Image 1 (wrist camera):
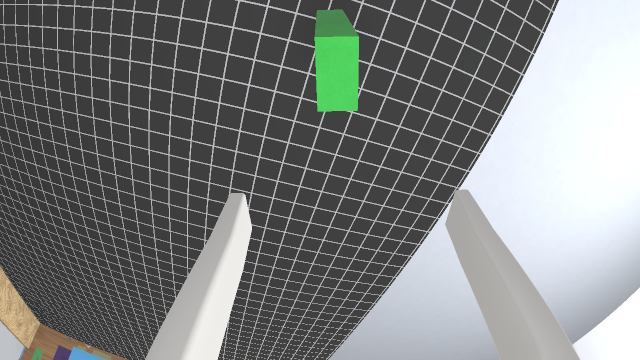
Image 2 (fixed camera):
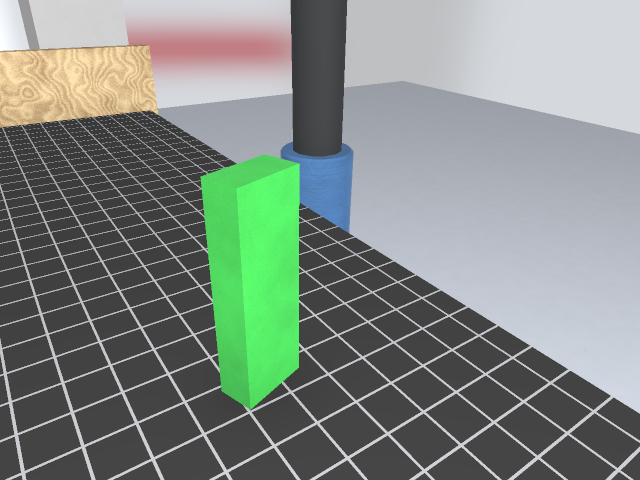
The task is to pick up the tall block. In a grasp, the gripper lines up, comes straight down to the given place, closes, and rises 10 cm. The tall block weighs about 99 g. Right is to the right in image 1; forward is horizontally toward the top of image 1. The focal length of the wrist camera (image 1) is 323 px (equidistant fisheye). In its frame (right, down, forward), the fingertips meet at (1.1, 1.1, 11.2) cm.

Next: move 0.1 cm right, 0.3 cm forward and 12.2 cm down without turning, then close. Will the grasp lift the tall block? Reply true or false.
true

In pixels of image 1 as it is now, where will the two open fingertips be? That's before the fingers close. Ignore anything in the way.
(283, 85) and (391, 84)

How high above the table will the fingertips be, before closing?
7.8 cm

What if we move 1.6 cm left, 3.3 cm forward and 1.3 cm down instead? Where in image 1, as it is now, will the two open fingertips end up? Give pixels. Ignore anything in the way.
(198, 112) and (414, 108)

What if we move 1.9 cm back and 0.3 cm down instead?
(257, 242) and (435, 239)
